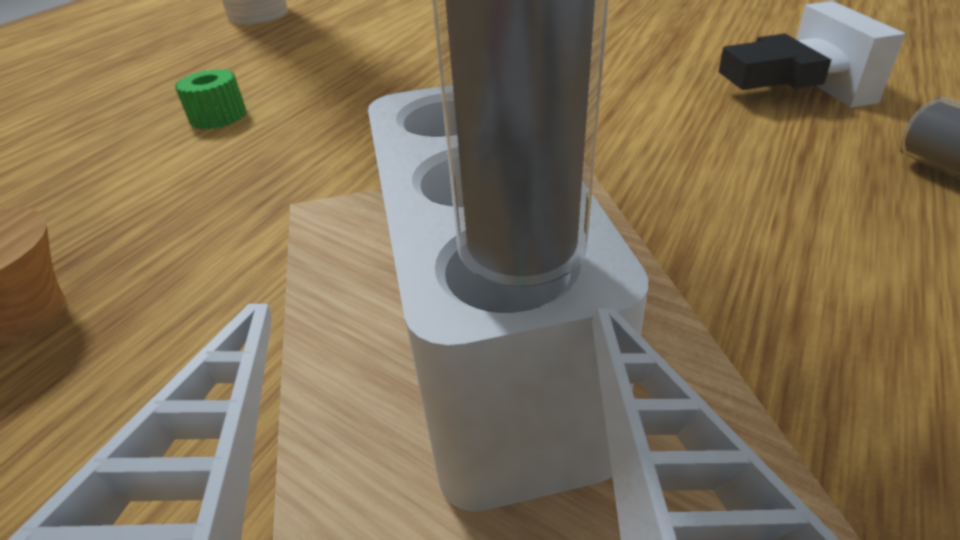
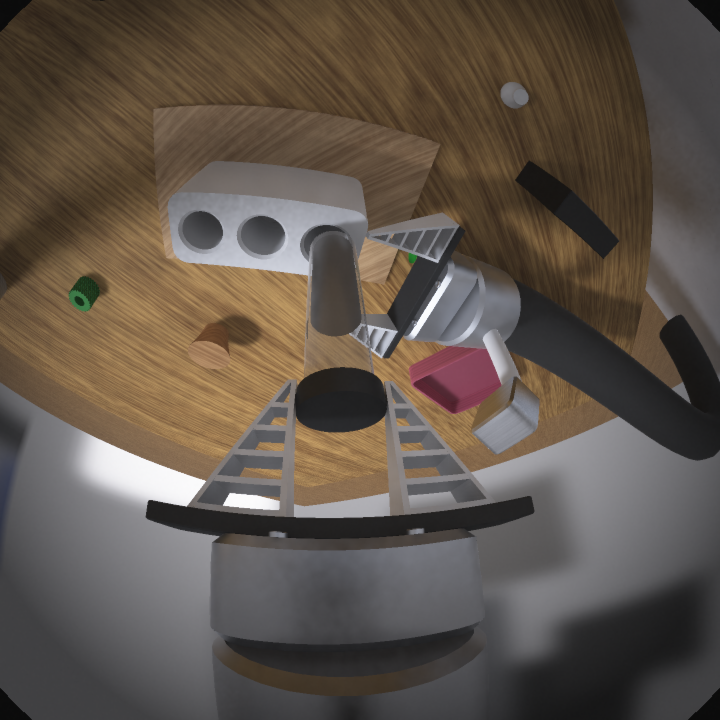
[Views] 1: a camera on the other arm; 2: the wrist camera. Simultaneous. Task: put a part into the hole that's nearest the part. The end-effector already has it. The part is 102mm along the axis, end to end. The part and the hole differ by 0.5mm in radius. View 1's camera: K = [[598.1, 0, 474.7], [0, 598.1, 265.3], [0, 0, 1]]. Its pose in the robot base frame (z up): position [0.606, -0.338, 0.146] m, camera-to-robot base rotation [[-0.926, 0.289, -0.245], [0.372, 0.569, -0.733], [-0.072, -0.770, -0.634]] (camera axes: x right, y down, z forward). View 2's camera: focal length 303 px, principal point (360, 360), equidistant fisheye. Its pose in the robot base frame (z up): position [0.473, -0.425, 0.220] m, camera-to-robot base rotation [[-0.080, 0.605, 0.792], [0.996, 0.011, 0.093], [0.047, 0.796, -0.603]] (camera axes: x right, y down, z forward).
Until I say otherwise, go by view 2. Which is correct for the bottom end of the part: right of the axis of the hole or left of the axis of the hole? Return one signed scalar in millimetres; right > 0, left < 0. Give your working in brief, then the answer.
Tip at (332, 249), hole at (326, 246)
Gap along the axis ≈ 6.5 mm
Pushed straight in, it lands at (333, 244)
Its miss has a component of 6.5 px right
Scale that way ≈ 1.71 px/mm
Offset = 6.5 / 1.71 = 3.8 mm
=> 3.8
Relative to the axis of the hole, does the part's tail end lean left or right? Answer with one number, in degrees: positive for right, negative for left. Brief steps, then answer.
Tip at (332, 249)
50 mm back along its center line: (335, 309)
If it were straight, that would be at (330, 309)
The difference has a component of 4.6 px right
At about 2.24 px/mm, that's 4.6 / 2.24 = 2.1 mm
Its tail end leans asin(2.1 / 50) = 2° that way, so its tip points left
=> 2
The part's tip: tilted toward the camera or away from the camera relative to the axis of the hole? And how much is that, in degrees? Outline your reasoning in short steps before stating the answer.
Tip at (332, 249)
50 mm back along its center line: (335, 309)
If it were straight, that would be at (330, 309)
The difference has a component of 0.1 px away from the camera
At about 1.63 px/mm, that's 0.1 / 1.63 = 0.1 mm
Its tail end leans asin(0.1 / 50) = 0° that way
=> 0°
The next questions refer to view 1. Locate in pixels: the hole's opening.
(507, 262)
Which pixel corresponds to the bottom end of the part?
(521, 245)
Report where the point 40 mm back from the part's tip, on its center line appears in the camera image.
(520, 52)
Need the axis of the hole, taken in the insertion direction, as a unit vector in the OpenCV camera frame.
[0.07, 0.77, 0.63]
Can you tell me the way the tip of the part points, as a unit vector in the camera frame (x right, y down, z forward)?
[0.06, 0.74, 0.66]
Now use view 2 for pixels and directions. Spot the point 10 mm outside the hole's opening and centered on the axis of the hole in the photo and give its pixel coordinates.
(325, 255)
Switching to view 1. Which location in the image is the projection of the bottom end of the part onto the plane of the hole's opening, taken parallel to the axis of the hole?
(522, 270)
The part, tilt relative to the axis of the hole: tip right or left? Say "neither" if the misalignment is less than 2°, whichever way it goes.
neither
